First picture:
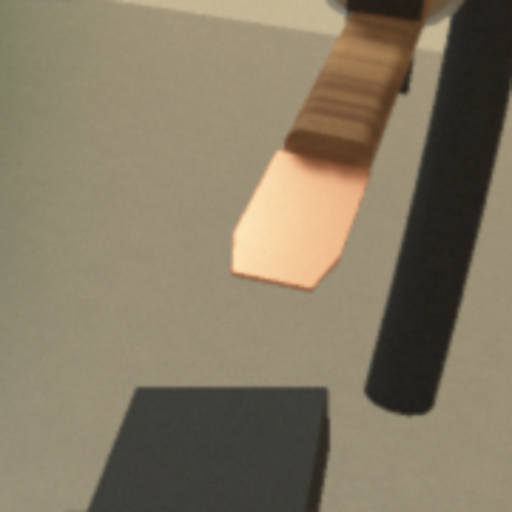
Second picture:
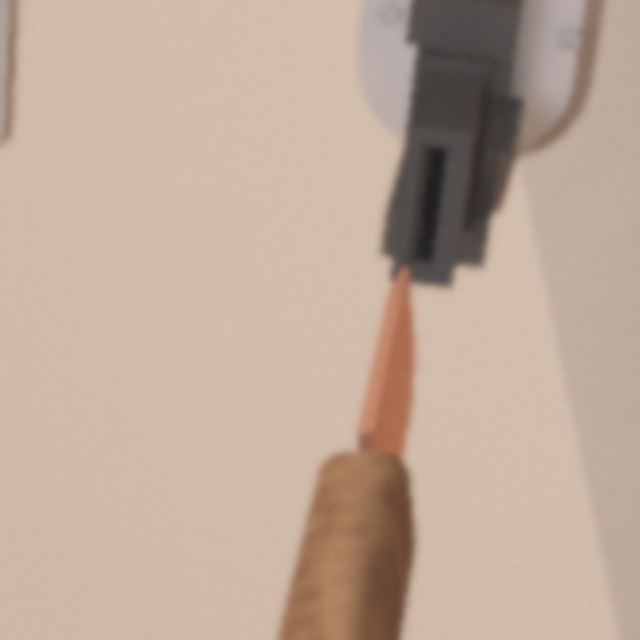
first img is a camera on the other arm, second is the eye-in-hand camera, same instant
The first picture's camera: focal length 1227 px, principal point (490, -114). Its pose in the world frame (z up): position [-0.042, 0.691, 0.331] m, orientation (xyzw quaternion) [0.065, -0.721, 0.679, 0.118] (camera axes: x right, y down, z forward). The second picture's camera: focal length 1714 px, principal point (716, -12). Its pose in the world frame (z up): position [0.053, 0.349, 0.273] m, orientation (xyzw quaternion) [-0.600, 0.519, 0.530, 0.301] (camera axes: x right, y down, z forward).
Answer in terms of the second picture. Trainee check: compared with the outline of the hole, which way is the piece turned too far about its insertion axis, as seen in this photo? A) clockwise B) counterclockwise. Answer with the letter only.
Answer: B
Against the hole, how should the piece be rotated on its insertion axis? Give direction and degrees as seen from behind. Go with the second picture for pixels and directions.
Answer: Clockwise 10°
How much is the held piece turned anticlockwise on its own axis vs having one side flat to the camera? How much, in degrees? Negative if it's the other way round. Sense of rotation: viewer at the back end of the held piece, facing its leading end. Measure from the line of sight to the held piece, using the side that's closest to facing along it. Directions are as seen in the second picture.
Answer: 14
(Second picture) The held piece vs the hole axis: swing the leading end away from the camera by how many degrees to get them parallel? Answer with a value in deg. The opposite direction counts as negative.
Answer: 6
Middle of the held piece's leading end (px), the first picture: (271, 281)
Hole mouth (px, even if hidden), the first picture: (234, 416)
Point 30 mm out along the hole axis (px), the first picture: (276, 262)
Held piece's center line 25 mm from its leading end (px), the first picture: (315, 184)
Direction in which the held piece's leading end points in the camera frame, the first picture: [-0.10, 0.30, -0.95]
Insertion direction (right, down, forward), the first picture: [0.00, 0.30, -0.95]
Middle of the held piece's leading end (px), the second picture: (409, 309)
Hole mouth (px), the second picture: (430, 208)
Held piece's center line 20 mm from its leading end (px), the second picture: (385, 422)
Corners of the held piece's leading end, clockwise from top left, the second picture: (402, 267), (408, 267), (415, 349), (409, 349)
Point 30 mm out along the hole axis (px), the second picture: (404, 327)
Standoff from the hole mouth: 25.8 mm
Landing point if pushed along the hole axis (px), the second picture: (431, 208)
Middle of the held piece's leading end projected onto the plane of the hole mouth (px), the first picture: (234, 417)
